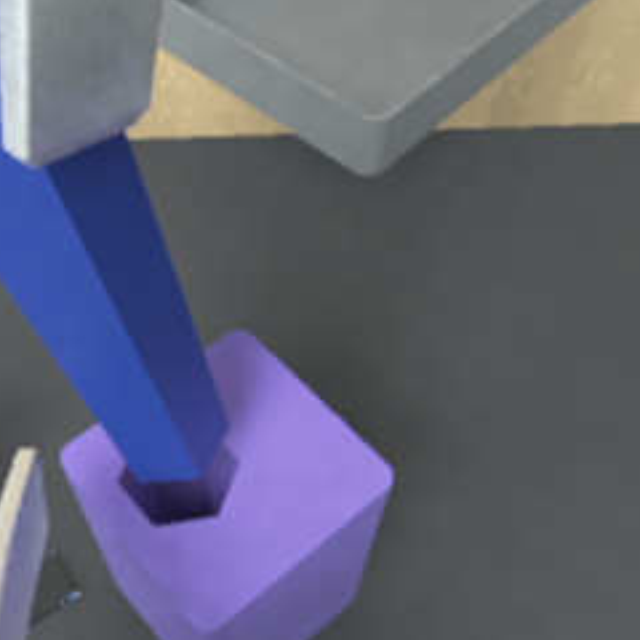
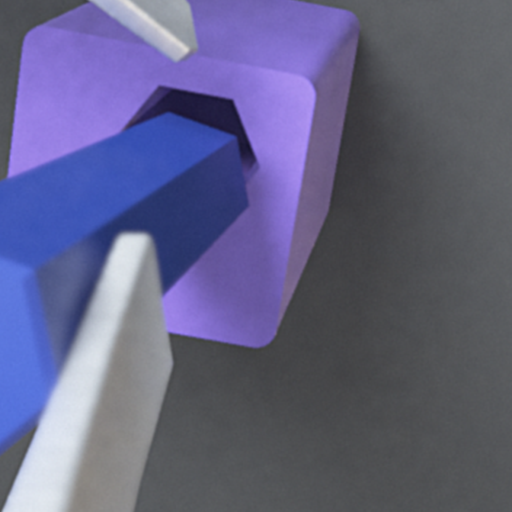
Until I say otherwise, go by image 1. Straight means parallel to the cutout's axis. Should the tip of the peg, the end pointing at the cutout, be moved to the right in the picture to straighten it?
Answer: No

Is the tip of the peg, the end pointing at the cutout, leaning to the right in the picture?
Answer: Yes

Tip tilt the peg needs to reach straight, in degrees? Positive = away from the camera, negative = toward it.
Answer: -3°

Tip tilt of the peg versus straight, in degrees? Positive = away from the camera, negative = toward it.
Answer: +3°

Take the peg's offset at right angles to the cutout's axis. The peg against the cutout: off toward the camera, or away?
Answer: away

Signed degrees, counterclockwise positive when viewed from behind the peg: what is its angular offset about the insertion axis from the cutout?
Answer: -9

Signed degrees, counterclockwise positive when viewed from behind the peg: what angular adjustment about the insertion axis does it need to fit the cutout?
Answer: +9

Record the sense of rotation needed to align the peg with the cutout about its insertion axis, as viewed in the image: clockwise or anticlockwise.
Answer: anticlockwise
